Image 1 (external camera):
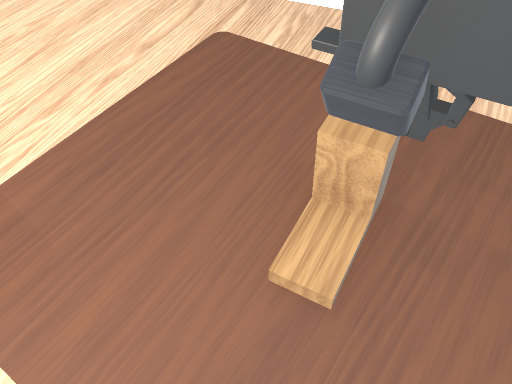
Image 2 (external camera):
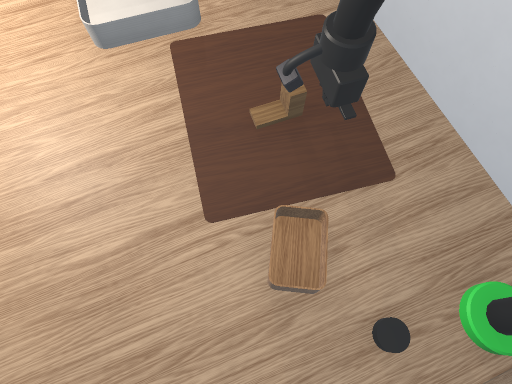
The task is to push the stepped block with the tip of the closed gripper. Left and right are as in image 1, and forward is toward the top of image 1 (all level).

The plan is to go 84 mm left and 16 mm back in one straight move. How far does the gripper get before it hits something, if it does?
About 50 mm
